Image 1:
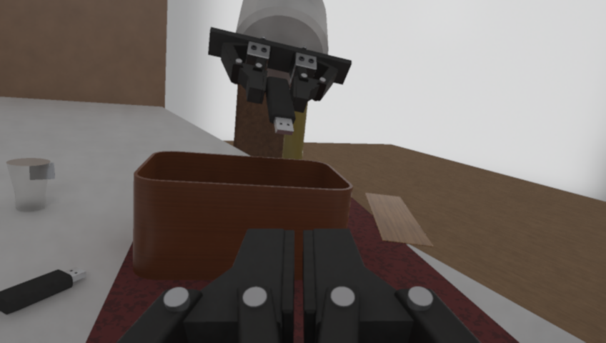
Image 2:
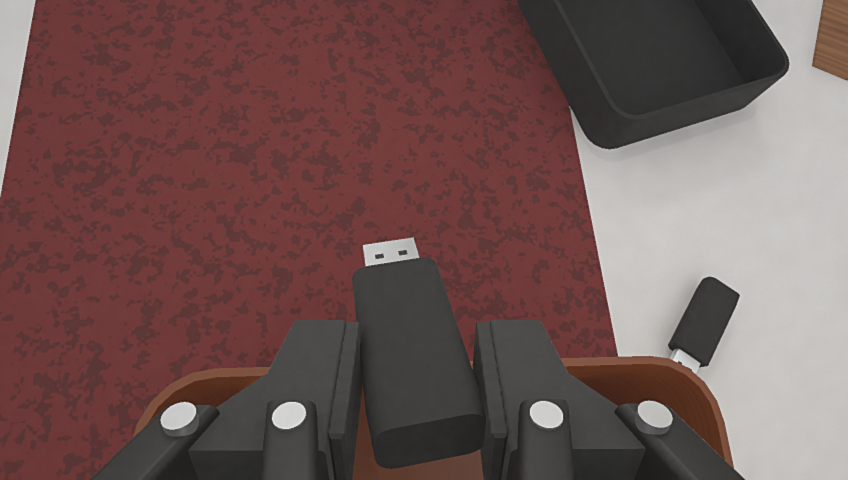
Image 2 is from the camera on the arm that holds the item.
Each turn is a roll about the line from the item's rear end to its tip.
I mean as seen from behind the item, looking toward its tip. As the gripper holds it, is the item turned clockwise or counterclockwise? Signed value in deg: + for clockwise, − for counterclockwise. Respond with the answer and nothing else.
-4
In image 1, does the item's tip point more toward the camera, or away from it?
Toward
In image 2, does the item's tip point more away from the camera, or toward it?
Away
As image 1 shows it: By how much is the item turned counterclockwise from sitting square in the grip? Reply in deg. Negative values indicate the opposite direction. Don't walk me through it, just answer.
-4
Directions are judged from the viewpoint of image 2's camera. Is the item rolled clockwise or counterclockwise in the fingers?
Counterclockwise
